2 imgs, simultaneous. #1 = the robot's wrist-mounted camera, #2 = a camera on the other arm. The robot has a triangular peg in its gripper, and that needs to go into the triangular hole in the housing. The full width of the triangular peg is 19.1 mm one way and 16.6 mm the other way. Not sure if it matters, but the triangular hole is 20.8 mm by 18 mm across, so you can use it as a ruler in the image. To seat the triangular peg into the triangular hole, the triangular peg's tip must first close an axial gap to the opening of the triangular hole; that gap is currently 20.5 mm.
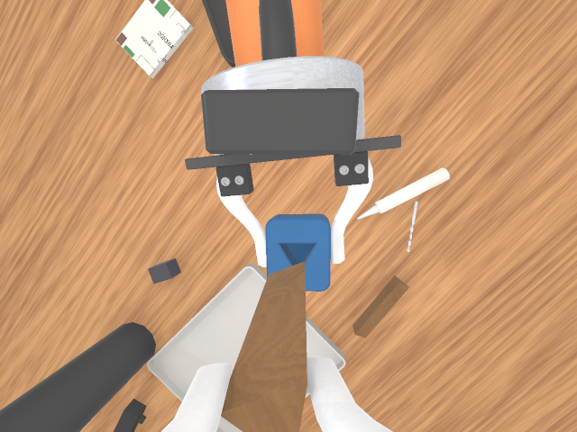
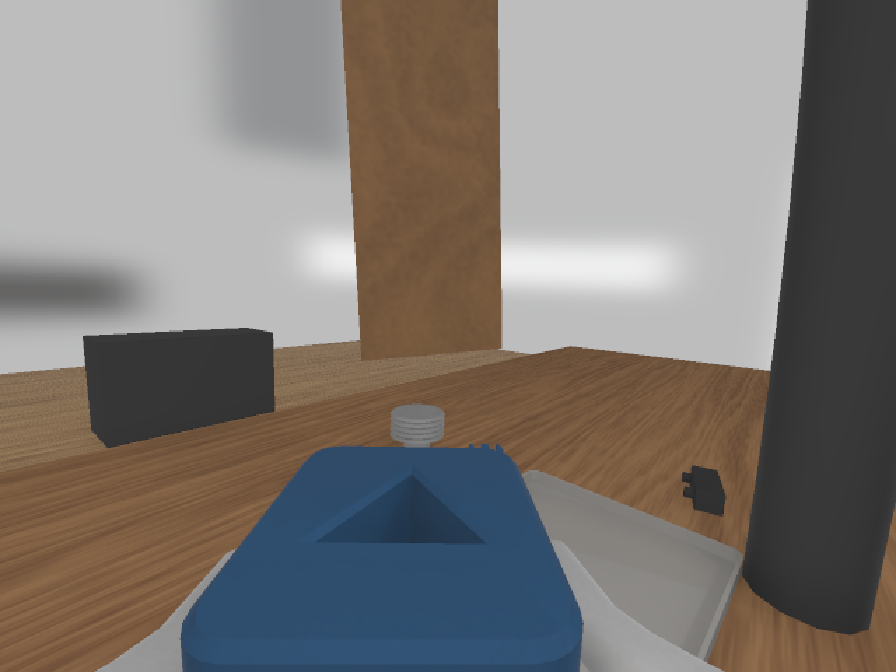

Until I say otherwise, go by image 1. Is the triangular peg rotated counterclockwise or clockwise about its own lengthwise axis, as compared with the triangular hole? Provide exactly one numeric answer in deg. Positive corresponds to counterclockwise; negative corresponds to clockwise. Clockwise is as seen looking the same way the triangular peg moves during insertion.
21

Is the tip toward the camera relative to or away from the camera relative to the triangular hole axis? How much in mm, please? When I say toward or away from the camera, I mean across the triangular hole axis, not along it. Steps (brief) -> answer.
Image 1: tip at (290, 278), triangular hole at (297, 254)
Image 2: tip at (423, 349), triangular hole at (405, 510)
Let g be the gap along the axis, d the offset away from image 1's camera, and s the offset to the right in image 1
s ≈ 0.3 mm
In image 1 it looks 12.0 mm out along the axis: 0.27 g + 0.96 d = 12.0
In image 2 it looks 20.9 mm out along the axis: 0.86 g + 0.47 d + 0.18 s = 20.9
Solving: g = 20.6 mm, d = 6.7 mm
Answer: 6.7 mm away

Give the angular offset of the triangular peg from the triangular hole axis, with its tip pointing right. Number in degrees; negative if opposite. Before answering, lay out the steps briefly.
Tip at (290, 278)
50 mm back along its center line: (282, 340)
If it were straight, that would be at (273, 337)
The difference has a component of 9.9 px right
At about 3.35 px/mm, that's 9.9 / 3.35 = 3.0 mm
Its tail end leans asin(3.0 / 50) = 3° that way, so its tip points left
Answer: -3

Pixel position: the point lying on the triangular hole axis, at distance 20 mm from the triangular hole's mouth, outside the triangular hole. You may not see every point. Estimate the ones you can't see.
(294, 265)

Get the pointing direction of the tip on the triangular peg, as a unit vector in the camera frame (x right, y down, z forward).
[0.05, -0.16, 0.99]

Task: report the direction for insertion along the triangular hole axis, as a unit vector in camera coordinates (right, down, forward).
[0.10, -0.14, 0.98]

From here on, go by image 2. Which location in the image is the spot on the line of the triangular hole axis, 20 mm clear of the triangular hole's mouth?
(407, 361)

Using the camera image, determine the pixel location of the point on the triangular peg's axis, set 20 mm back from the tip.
(417, 201)

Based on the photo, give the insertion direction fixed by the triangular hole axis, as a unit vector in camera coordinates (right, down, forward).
[-0.03, 0.99, 0.14]

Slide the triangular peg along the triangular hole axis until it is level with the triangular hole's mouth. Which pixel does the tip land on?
(420, 486)

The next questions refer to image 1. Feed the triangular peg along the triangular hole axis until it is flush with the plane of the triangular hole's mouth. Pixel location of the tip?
(294, 265)

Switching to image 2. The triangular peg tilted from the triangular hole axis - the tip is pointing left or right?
Right
